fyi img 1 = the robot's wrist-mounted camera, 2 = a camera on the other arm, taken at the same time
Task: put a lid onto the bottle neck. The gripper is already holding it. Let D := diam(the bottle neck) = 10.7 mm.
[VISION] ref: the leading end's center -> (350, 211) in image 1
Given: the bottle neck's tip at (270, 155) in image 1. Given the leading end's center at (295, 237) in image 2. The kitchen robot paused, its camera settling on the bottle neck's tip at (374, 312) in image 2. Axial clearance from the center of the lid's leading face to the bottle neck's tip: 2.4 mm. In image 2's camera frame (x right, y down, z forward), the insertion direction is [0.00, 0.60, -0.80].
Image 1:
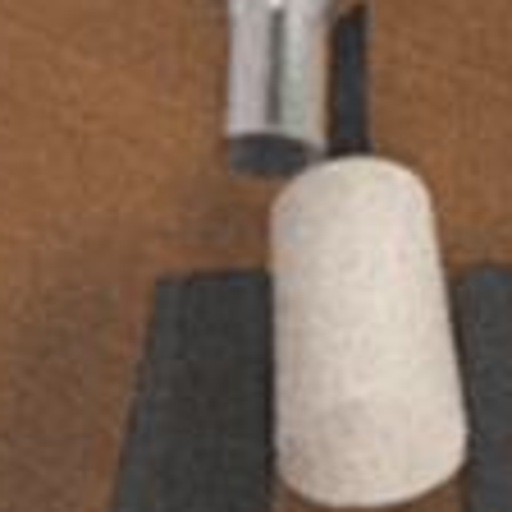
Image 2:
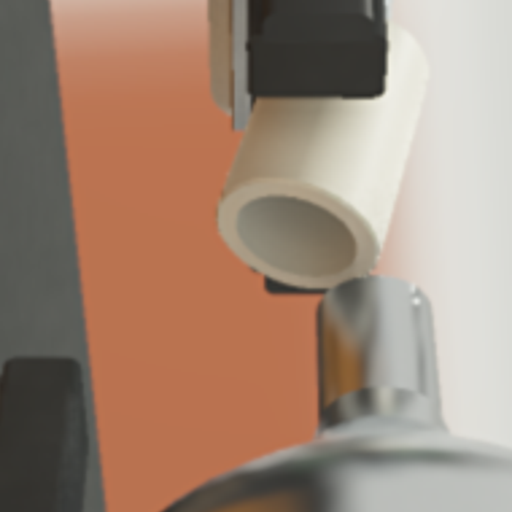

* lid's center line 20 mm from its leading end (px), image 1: (371, 426)
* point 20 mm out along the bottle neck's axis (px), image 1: (258, 400)
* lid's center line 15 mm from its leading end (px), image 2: (335, 113)
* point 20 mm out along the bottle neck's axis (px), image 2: (364, 153)
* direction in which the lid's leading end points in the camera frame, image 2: [-0.26, 0.64, -0.72]
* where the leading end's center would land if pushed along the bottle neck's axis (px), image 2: (296, 257)
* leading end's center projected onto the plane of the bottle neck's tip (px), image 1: (350, 186)

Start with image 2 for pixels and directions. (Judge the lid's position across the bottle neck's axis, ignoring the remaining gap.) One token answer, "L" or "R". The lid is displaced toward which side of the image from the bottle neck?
L

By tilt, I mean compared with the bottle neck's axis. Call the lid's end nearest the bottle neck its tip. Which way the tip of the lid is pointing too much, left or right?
It points too much to the left.

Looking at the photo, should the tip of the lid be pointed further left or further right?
It should be pointed further right.

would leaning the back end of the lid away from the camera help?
yes

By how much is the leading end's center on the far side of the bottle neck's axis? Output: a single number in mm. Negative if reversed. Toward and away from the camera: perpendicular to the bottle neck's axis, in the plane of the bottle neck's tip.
-7.8

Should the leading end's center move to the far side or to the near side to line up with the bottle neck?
far side
